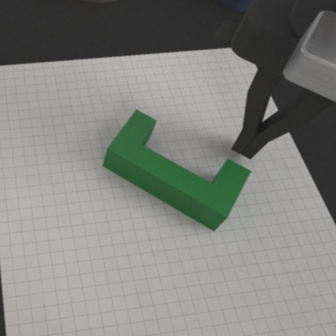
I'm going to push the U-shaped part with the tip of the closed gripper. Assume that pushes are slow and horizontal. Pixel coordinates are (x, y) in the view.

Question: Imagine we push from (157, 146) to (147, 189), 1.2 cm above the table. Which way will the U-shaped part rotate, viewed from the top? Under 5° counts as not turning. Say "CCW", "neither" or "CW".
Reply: CCW
